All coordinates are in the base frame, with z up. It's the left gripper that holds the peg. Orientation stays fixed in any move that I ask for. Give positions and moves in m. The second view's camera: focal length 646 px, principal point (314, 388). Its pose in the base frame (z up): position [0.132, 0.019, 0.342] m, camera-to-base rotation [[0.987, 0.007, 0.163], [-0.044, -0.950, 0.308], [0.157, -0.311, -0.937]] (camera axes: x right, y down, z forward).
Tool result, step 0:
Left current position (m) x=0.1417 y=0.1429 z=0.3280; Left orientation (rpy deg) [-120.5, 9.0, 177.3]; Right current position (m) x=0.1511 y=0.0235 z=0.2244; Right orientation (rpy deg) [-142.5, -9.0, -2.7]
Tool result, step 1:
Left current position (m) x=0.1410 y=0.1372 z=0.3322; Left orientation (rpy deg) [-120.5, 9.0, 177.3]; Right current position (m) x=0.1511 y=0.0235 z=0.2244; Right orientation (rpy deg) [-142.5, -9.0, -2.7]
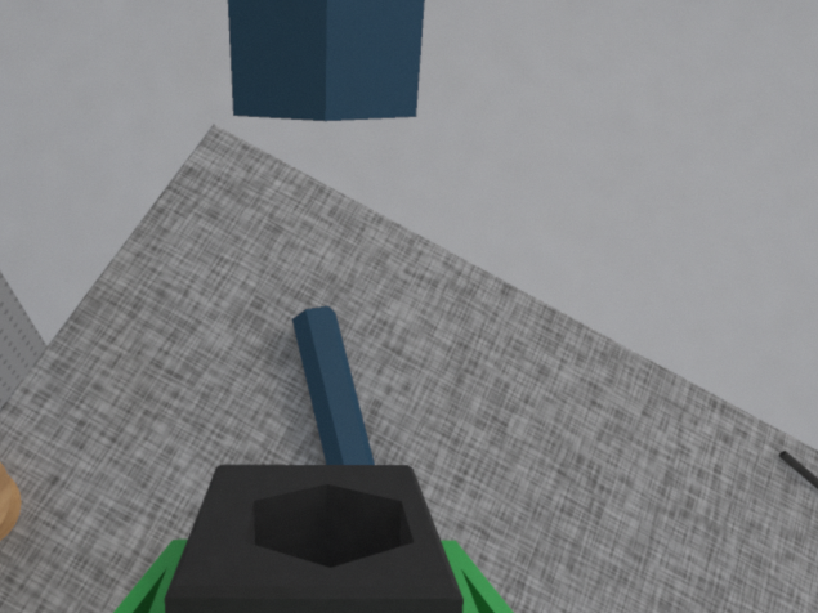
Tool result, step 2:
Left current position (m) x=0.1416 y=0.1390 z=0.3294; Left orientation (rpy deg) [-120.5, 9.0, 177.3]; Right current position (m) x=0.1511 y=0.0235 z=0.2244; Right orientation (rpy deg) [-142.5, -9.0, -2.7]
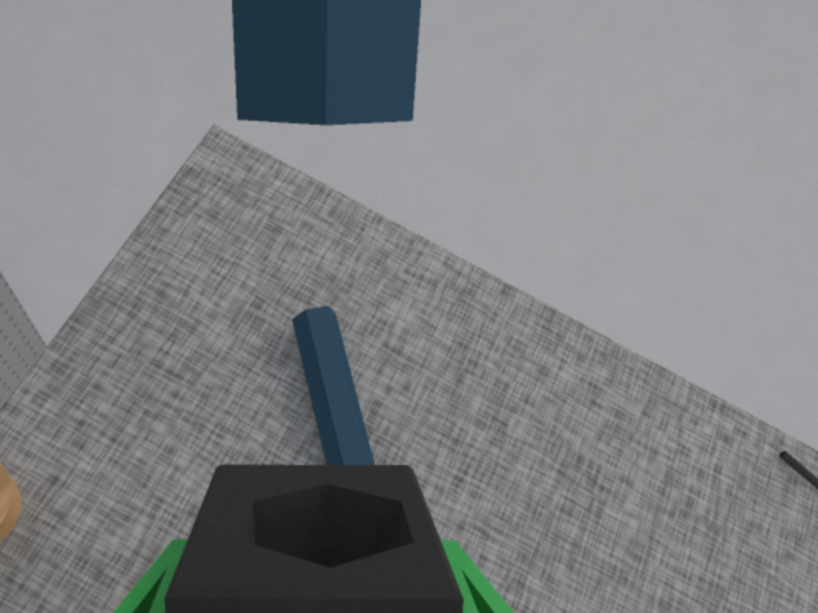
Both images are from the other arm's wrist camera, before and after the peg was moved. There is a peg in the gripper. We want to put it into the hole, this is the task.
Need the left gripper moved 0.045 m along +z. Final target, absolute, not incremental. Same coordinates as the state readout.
x=0.1416 y=0.1390 z=0.3744

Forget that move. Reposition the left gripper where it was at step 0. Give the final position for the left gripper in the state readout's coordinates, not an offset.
x=0.1417 y=0.1429 z=0.3280
